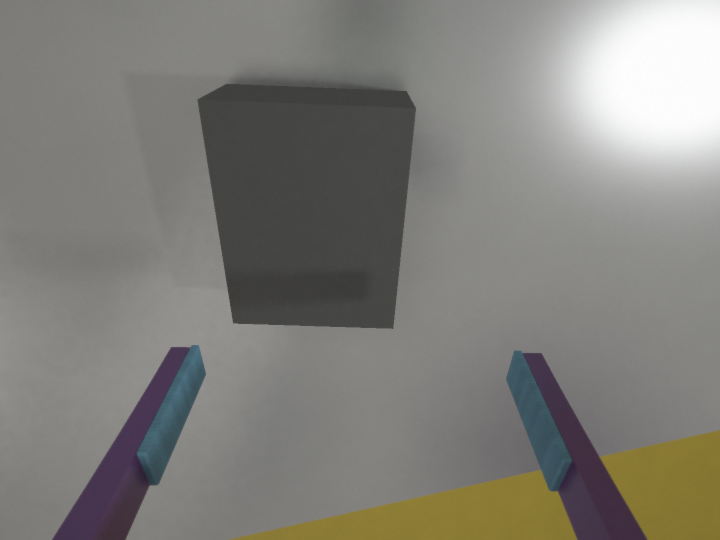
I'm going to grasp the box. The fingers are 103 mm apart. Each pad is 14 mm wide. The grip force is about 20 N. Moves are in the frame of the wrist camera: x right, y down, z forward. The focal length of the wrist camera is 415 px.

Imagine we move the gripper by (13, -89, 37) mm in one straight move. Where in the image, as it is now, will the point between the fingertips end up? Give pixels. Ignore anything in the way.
(386, 134)

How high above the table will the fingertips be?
10 mm

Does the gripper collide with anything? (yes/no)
yes

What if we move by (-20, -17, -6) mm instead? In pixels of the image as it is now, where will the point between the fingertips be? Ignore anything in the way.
(293, 312)

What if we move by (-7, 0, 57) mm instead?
(341, 335)

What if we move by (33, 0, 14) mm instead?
(446, 353)

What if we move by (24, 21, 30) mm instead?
(415, 397)
